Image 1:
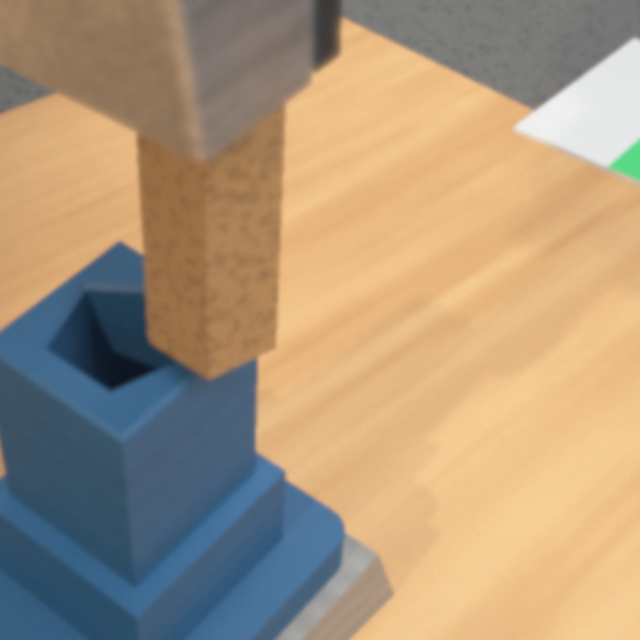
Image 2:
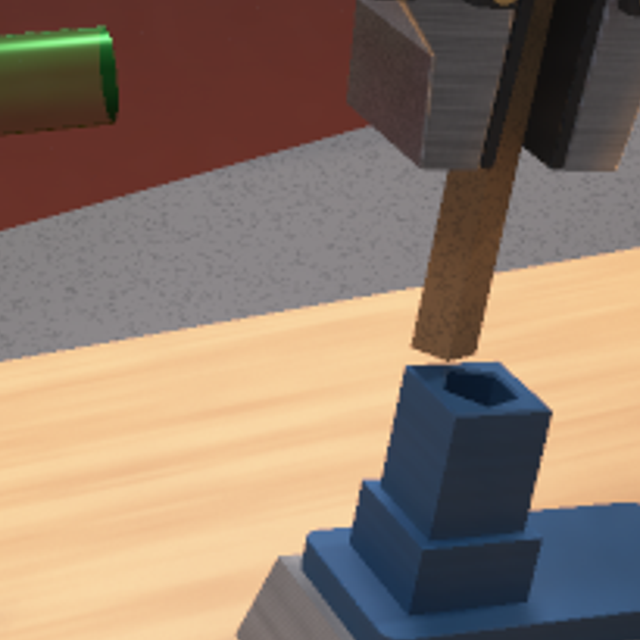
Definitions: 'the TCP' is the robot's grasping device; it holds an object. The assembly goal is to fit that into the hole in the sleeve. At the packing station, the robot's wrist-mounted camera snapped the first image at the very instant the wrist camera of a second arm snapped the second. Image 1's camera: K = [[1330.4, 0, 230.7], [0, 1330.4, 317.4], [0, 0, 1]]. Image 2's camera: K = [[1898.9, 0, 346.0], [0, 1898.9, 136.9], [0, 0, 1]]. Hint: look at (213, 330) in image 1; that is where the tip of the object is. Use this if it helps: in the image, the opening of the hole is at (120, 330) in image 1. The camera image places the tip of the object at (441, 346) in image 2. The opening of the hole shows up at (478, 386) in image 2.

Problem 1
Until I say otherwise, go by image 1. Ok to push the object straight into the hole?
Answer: Not yet. Shift the object 7.3 mm left and 3.1 mm away from the camera. Then push it straight in.
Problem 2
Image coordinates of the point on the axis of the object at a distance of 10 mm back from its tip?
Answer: (213, 233)
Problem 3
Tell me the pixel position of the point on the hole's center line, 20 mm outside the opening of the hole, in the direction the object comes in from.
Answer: (103, 130)
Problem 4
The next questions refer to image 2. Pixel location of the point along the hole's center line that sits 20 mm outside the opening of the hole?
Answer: (507, 258)
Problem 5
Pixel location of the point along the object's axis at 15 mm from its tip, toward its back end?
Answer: (461, 251)
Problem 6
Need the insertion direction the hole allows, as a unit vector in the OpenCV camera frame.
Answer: [-0.18, 0.93, 0.31]
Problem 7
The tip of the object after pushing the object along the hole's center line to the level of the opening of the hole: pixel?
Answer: (437, 363)
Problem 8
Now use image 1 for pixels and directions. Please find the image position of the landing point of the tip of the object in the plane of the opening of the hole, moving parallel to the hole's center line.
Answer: (214, 354)
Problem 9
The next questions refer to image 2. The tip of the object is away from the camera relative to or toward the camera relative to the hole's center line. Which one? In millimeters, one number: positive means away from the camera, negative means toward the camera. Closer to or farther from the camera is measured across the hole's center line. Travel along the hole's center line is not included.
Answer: 4.5
